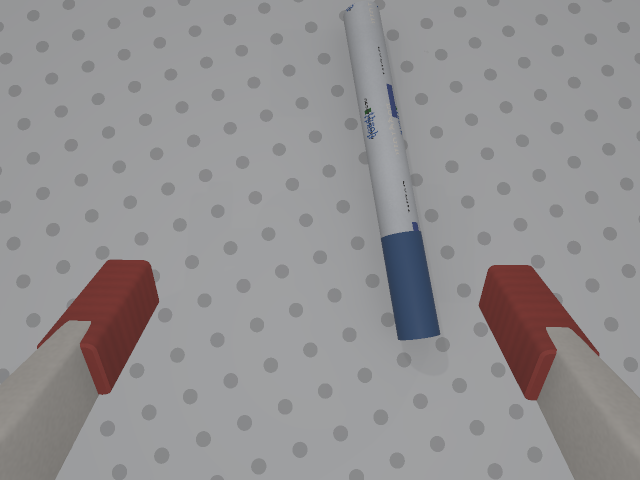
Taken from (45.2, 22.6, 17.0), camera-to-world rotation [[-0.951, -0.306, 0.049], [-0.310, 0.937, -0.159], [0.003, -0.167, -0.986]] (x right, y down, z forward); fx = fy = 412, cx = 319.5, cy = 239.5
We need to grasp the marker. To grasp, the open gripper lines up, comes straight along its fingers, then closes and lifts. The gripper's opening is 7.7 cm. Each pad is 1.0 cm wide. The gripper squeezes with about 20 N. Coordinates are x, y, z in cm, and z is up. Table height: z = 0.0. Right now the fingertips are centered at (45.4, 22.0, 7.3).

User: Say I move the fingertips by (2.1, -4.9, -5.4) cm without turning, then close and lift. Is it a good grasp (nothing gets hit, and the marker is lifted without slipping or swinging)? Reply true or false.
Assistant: false

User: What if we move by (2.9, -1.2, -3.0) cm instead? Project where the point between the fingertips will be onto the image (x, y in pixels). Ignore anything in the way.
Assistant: (242, 226)

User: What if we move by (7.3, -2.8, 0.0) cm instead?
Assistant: (82, 91)

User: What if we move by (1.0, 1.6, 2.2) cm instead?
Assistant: (238, 344)

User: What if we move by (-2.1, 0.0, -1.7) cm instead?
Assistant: (393, 312)

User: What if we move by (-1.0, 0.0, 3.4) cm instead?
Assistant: (384, 292)

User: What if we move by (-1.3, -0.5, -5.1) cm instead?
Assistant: (359, 290)
